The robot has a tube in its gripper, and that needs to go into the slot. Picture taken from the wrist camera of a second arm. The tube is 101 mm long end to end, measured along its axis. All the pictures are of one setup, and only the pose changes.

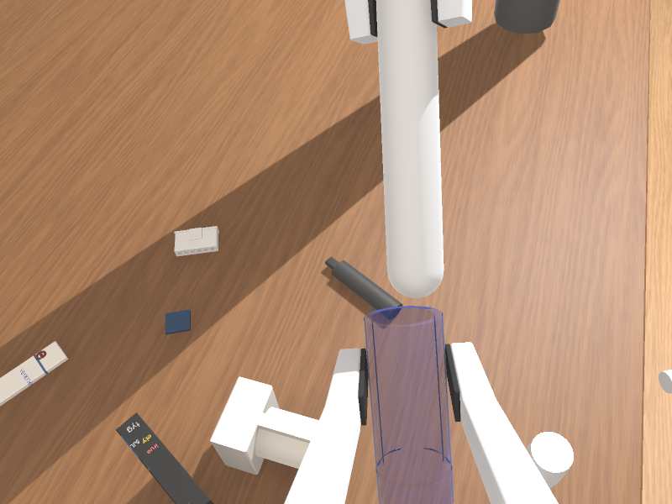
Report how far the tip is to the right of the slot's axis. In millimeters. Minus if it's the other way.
+4.3
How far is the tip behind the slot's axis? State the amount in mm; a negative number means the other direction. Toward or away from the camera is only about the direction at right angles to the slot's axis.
-2.9
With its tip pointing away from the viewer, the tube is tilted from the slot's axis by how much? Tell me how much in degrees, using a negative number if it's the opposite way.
-1.4

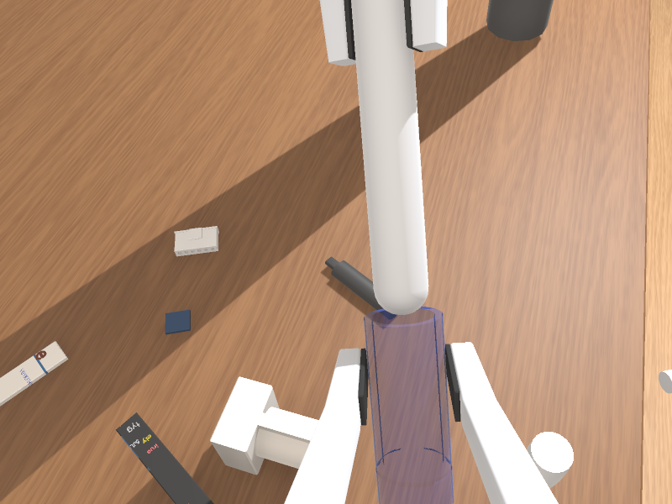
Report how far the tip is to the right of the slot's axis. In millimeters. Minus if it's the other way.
0.0
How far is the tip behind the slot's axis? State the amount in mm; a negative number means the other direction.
0.0
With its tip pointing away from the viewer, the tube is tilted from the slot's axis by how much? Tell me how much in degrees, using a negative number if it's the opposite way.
0.0

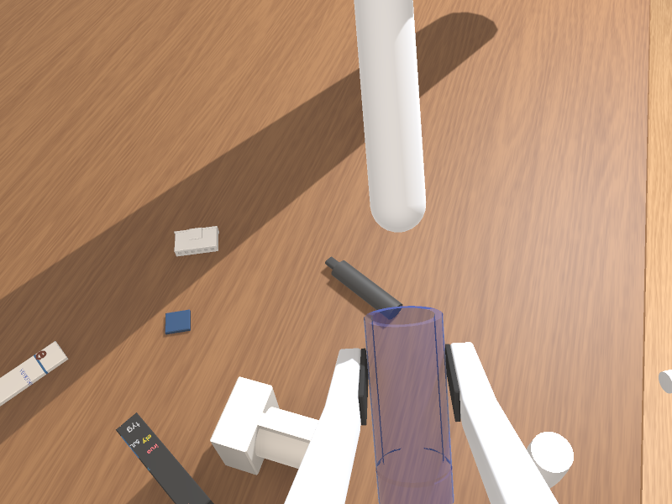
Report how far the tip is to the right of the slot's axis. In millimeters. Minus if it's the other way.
+0.8
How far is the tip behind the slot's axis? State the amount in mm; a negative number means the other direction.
+1.0
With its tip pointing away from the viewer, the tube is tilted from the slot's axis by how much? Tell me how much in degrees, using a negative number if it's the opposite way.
0.0

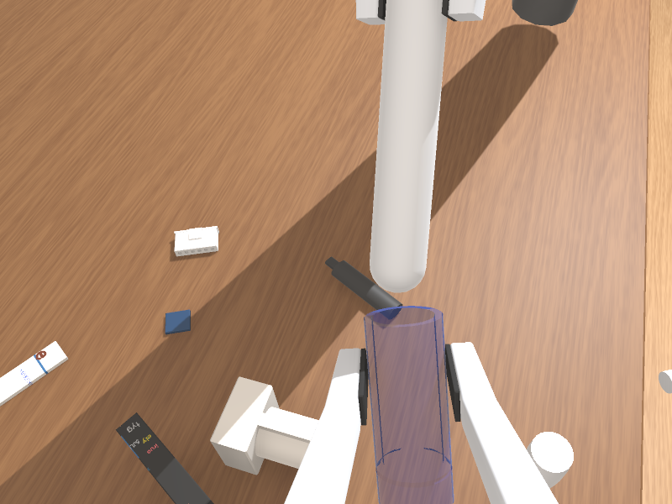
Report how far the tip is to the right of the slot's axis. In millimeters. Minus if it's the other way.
-1.6
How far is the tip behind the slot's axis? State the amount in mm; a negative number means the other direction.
-3.6
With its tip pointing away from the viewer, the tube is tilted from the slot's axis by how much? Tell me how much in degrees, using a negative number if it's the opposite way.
+3.0

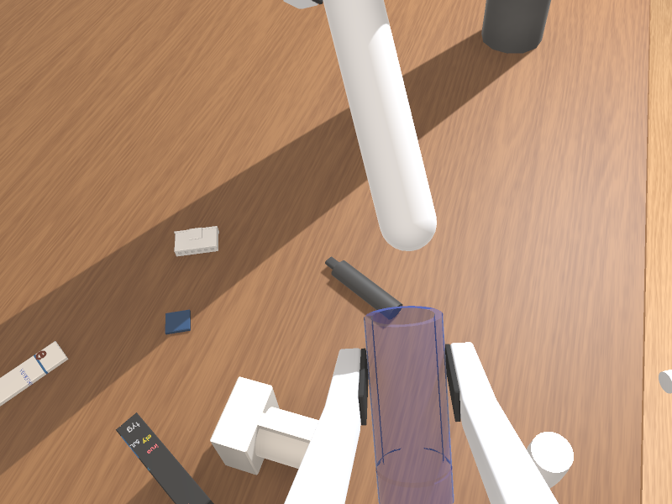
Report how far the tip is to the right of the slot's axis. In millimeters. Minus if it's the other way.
+4.7
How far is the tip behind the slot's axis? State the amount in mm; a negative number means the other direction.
-4.0
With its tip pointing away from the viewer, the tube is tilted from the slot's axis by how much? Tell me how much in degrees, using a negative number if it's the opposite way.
-3.4

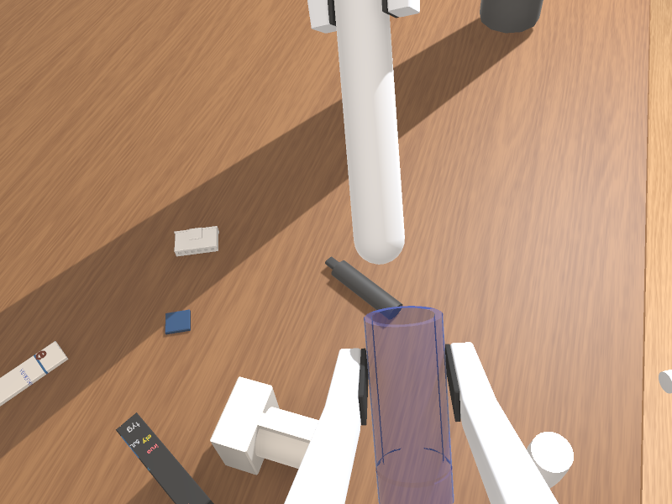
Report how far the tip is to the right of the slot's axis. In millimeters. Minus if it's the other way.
-5.5
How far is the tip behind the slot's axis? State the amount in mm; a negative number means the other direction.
+14.2
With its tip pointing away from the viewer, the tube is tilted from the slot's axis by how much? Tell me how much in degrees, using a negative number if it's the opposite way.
0.0
